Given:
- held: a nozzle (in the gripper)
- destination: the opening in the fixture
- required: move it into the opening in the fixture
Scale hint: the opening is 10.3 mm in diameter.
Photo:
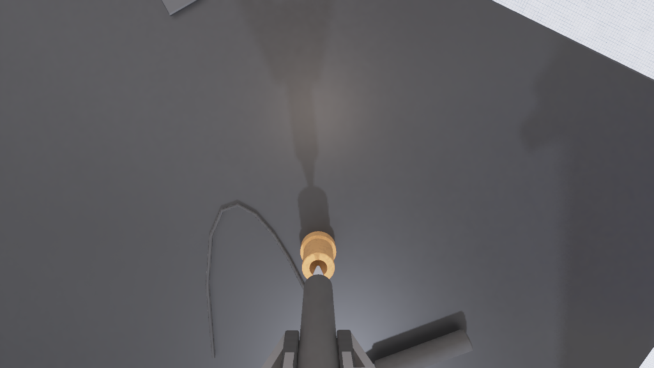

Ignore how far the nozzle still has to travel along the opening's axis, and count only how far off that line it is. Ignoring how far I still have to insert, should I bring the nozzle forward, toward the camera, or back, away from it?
I should bring it back.

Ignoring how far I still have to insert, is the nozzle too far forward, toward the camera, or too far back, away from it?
It's too far forward.

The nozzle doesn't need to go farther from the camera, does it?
Yes, it does.
